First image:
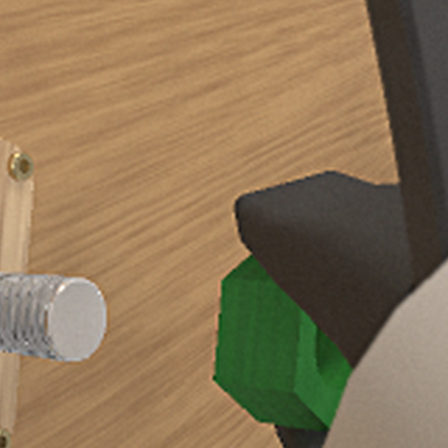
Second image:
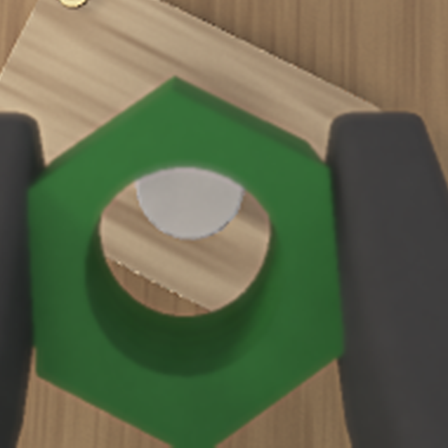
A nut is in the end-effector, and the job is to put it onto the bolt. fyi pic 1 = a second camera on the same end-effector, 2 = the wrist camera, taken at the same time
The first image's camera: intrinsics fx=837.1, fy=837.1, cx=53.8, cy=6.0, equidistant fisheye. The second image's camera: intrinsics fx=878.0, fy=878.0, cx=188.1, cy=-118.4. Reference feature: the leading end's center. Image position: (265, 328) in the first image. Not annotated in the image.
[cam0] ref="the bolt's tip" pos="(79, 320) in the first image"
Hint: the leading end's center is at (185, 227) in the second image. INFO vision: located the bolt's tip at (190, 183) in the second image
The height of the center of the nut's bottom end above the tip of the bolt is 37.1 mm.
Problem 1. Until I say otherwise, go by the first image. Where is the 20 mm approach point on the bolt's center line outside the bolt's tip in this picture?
(167, 328)
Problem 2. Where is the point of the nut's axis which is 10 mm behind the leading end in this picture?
(322, 332)
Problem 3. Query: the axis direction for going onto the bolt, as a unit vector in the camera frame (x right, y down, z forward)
[-0.70, 0.18, 0.69]
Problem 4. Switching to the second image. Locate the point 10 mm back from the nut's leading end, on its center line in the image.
(184, 257)
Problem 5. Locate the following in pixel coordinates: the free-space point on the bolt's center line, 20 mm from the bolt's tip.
(186, 214)
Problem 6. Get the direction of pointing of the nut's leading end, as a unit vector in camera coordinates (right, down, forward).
[0.00, 0.12, 0.99]
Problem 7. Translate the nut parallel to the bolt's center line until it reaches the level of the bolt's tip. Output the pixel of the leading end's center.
(191, 165)
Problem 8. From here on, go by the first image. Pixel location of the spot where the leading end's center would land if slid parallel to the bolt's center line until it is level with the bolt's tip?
(88, 315)
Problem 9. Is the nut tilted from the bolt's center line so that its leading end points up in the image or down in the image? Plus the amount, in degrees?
2 degrees up
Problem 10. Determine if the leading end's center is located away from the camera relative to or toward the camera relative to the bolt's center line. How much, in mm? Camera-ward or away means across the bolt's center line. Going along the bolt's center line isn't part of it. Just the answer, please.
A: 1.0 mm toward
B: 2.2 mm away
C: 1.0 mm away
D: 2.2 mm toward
B
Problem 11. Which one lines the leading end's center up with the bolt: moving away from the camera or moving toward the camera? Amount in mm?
2.2 mm toward
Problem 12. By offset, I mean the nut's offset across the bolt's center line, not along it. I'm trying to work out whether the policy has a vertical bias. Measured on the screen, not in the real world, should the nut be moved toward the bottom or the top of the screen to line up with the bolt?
Bottom
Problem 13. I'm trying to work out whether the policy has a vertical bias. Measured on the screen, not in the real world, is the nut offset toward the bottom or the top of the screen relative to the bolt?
Top
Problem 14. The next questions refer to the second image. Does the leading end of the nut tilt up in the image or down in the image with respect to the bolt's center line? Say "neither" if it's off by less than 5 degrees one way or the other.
neither
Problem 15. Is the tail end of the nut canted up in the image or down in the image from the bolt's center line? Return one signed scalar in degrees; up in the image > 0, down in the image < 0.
-2
